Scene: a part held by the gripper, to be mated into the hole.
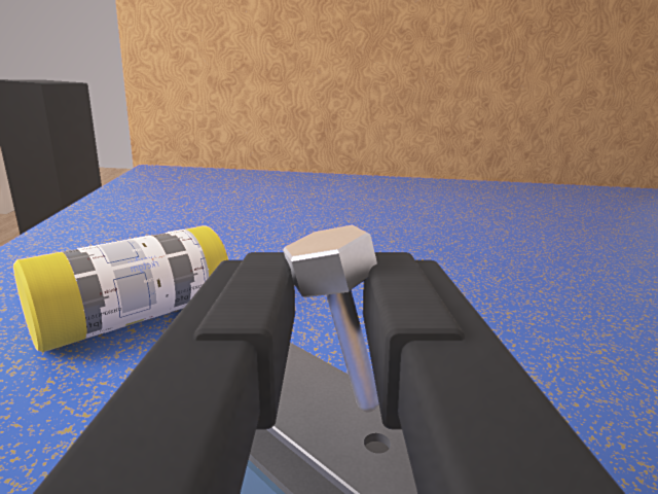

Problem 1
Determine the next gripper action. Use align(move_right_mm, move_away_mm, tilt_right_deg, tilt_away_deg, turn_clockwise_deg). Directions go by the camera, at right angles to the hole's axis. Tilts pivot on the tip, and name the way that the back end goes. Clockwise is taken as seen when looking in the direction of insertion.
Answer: align(1.9, 2.3, 14, 1, 0)
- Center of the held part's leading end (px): (370, 408)
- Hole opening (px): (377, 442)
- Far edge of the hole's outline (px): (377, 433)
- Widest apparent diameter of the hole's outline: 27 px
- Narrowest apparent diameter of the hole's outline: 20 px
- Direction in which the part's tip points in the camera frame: [0.25, 0.93, 0.29]
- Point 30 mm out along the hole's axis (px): (382, 328)
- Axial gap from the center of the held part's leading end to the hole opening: 11.2 mm
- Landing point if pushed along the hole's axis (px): (368, 449)
